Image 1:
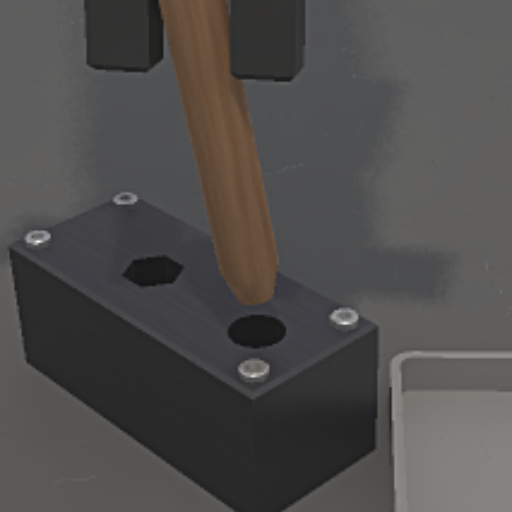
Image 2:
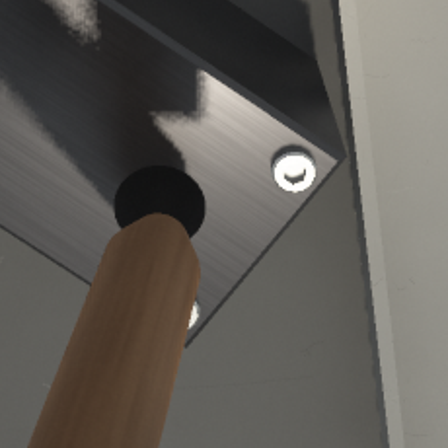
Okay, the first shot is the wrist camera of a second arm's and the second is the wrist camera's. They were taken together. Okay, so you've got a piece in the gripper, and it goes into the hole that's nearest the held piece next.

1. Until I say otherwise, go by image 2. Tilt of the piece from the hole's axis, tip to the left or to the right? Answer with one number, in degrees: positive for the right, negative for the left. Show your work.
Tip at (160, 239)
30 mm back along its center line: (121, 362)
If it were straight, that would be at (162, 371)
The difference has a component of 41.4 px to the left
At about 8.6 px/mm, that's 41.4 / 8.6 = 4.8 mm
Its tail end leans asin(4.8 / 30) = 9° that way, so its tip points to the right
=> 9
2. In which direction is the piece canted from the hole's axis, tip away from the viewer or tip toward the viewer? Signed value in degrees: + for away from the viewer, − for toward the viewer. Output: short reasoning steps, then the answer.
Tip at (160, 239)
30 mm back along its center line: (121, 362)
If it were straight, that would be at (162, 371)
The difference has a component of 6.0 px toward the viewer
At about 7.51 px/mm, that's 6.0 / 7.51 = 0.8 mm
Its tail end leans asin(0.8 / 30) = 2° that way, so its tip points away from the viewer
=> 2
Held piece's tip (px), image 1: (255, 295)
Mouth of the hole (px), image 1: (256, 331)
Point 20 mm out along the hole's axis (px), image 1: (254, 254)
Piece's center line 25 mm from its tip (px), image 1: (234, 194)
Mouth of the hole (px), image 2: (159, 207)
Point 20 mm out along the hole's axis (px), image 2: (160, 282)
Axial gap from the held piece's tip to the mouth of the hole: 9.4 mm
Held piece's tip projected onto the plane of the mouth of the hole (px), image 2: (159, 206)
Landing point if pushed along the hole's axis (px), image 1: (257, 331)
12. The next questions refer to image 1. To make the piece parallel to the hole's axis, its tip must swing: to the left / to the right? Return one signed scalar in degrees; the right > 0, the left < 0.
-9
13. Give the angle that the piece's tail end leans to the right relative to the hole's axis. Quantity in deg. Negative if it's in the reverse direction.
-9
